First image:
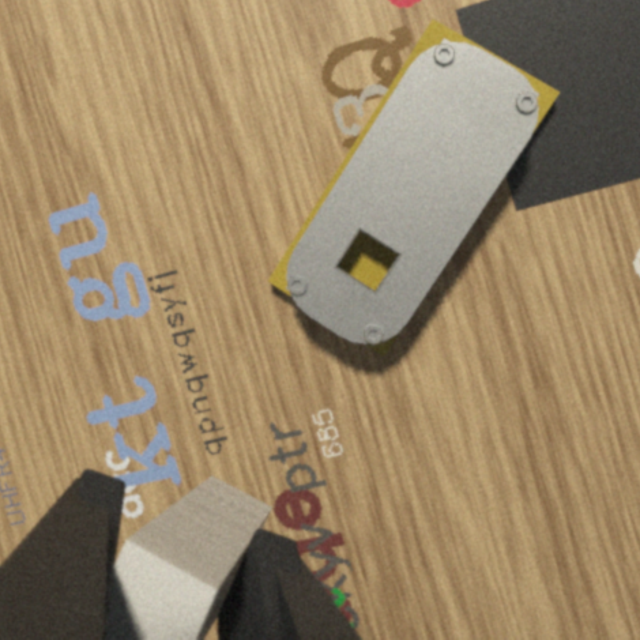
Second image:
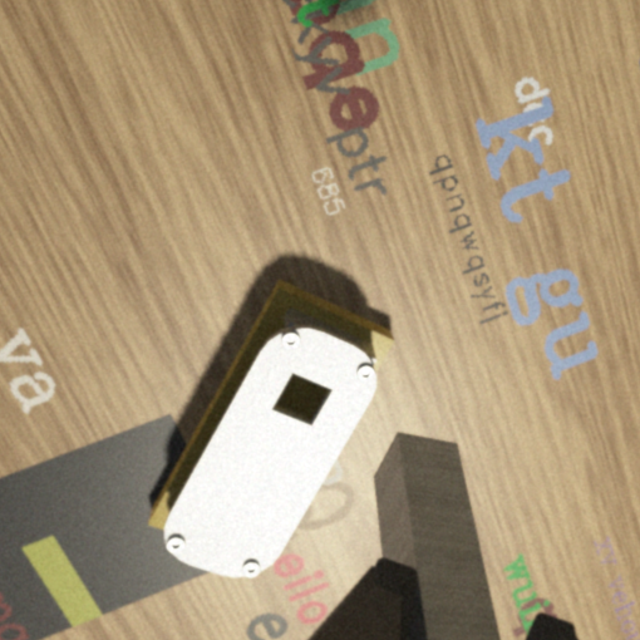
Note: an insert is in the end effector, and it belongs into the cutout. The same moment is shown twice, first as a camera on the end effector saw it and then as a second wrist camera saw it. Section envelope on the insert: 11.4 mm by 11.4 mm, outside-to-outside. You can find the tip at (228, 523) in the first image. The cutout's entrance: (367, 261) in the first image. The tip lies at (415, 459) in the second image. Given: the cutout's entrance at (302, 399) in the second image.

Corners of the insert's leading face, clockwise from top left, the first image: (212, 475), (272, 507), (244, 571), (184, 538)
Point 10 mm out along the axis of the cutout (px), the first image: (365, 268)
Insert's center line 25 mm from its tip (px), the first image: (201, 554)
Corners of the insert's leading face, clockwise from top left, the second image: (397, 431), (457, 443), (431, 486), (373, 476)
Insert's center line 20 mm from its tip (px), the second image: (430, 554)
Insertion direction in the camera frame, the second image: [-0.23, -0.31, 0.92]
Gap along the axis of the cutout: 86.1 mm
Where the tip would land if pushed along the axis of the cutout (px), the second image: (368, 292)
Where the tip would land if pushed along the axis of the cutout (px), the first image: (289, 372)

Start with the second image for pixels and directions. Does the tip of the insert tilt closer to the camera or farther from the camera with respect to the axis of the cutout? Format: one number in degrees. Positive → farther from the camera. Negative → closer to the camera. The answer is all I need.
-16

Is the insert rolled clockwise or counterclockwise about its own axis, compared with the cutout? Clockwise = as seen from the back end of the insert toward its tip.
Counterclockwise

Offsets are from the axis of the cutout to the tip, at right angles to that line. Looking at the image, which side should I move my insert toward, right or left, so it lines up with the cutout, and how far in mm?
Left, 21.9 mm

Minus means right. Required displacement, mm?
21.9 mm

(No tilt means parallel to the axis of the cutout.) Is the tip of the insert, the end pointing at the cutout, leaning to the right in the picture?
Yes

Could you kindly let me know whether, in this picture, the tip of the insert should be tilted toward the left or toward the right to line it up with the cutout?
The tip should be tilted toward the left.

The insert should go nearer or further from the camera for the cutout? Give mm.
Further, 28.6 mm.

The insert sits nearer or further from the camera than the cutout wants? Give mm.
Nearer, 28.6 mm.

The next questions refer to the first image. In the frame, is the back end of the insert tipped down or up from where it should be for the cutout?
up

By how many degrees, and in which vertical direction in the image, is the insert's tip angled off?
16° down

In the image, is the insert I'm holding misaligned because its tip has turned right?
No
